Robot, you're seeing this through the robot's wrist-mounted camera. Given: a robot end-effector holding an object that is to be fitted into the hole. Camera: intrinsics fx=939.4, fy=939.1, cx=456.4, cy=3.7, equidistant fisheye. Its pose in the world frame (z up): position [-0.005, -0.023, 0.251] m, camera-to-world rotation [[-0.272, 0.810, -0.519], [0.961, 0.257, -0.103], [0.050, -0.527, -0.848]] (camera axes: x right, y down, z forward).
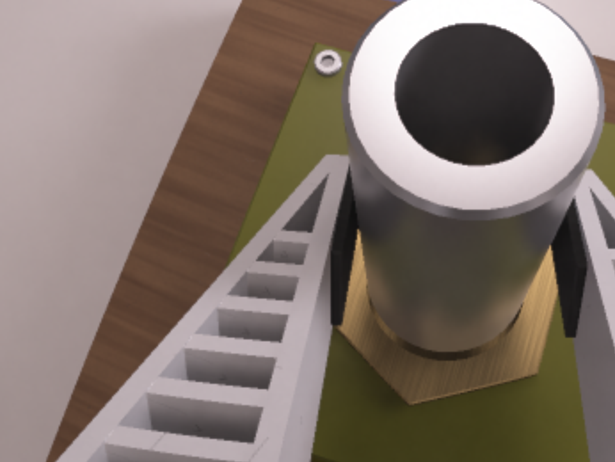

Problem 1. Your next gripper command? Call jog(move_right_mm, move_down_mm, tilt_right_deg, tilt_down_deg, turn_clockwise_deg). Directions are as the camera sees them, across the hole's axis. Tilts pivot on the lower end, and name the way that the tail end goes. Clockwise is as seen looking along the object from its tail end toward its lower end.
jog(0.2, 0.0, 0, 0, 0)

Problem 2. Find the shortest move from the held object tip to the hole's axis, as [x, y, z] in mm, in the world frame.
[-0.1, 0.1, 0.0]

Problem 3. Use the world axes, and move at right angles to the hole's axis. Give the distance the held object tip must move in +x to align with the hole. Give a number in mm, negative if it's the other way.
-0.1

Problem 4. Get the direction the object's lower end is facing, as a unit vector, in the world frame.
[0.00, 0.00, -1.00]
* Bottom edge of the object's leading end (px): [446, 352]
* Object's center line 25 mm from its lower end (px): [452, 238]
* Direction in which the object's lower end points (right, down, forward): [-0.05, 0.53, 0.85]

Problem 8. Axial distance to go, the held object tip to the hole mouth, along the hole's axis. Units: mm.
Can't tell exactly from nearly end-on: about 0 to 20 mm. A look from the side would settle it.
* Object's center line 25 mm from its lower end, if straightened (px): [452, 238]
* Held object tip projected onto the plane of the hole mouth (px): [445, 283]
